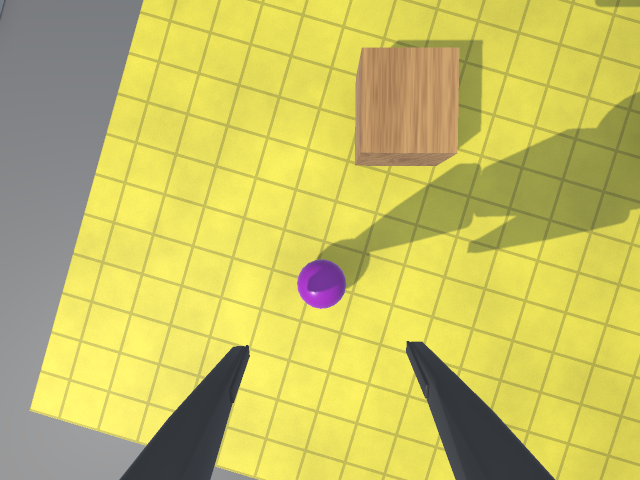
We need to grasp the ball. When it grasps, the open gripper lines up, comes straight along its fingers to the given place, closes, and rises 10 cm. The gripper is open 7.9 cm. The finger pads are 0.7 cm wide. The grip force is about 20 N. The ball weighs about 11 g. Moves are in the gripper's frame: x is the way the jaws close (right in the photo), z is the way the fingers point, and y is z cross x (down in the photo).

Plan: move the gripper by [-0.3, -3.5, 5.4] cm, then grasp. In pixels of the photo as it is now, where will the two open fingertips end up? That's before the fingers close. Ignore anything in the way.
[258, 252] and [382, 248]

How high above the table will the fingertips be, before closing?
3.0 cm

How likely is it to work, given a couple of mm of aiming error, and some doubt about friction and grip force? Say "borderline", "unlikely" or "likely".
unlikely
